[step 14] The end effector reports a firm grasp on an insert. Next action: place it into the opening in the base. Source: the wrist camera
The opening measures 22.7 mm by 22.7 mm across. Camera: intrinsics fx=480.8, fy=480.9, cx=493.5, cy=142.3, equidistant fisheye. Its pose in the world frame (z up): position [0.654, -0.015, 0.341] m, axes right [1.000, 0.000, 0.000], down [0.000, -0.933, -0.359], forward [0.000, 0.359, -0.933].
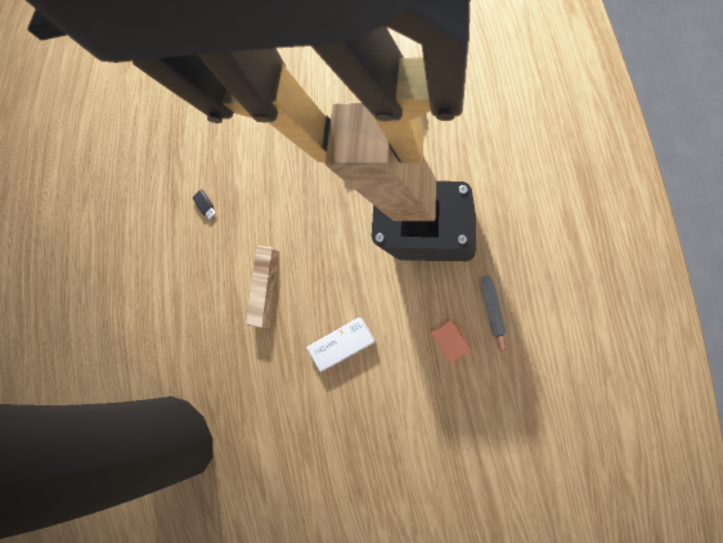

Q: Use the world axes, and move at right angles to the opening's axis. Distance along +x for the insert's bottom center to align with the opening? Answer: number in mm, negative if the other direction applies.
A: -3.9
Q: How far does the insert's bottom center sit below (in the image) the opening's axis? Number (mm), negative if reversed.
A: -0.1
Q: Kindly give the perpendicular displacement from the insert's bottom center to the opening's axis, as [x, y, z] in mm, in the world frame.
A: [-3.9, -0.1, 0.0]
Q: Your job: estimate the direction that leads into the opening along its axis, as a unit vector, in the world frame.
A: [0.00, 0.00, -1.00]
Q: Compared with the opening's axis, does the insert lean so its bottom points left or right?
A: right
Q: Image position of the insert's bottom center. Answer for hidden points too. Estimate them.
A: (414, 199)
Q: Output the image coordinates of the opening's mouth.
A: (420, 218)
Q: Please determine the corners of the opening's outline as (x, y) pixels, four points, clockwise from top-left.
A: (402, 199), (439, 200), (438, 237), (400, 236)
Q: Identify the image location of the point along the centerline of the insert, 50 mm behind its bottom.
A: (391, 172)
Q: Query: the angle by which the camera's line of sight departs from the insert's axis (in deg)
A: 17 degrees
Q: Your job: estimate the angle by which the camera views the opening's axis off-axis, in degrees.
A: 15 degrees
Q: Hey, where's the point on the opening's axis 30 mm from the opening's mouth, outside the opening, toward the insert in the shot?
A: (411, 206)
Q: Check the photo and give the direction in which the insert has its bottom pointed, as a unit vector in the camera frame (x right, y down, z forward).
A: [0.03, 0.34, 0.94]
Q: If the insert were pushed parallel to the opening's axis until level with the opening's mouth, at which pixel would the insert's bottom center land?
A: (426, 218)
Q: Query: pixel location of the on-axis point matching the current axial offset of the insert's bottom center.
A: (407, 200)
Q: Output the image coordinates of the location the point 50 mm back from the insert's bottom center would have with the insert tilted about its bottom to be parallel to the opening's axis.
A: (395, 169)
